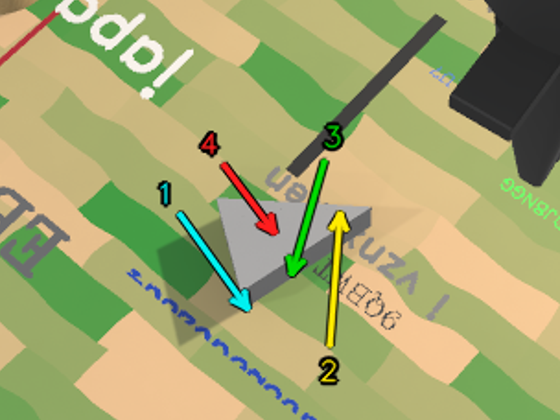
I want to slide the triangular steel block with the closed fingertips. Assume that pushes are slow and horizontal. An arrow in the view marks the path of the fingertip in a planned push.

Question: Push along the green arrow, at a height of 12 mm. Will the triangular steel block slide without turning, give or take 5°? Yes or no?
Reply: No

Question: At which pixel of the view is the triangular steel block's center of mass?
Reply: (277, 241)

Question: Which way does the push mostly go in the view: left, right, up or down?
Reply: down

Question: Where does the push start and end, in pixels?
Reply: From (324, 161) to (291, 273)
